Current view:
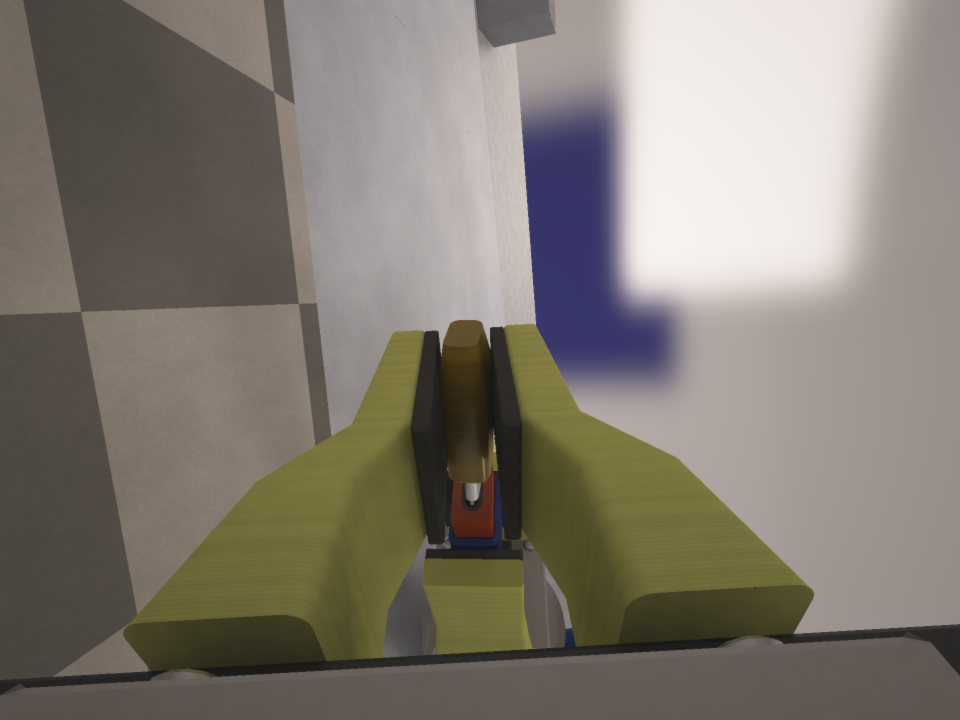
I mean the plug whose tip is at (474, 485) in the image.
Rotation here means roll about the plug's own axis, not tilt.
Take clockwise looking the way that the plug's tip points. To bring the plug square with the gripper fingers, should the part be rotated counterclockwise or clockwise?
Counterclockwise

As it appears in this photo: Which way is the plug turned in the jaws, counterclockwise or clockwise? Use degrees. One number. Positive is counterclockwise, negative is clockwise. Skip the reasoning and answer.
-9
